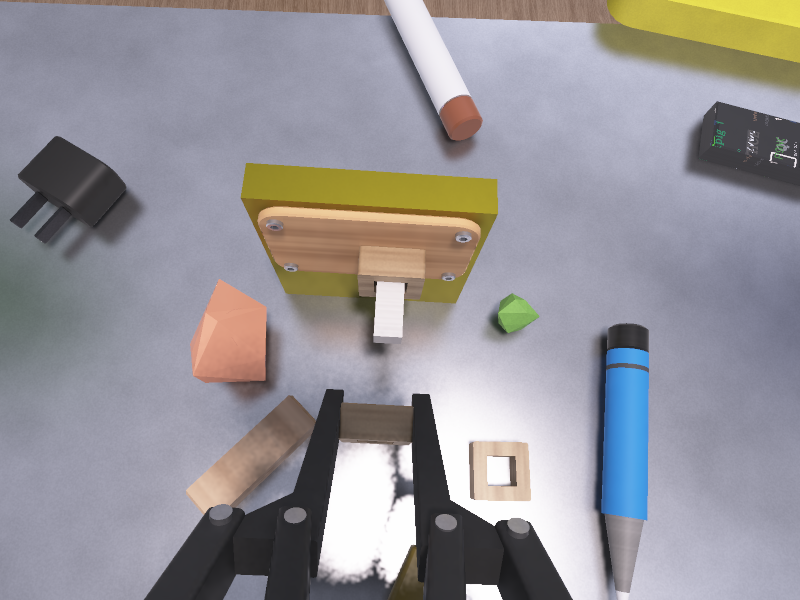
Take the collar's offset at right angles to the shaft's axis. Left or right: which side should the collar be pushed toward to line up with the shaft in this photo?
right
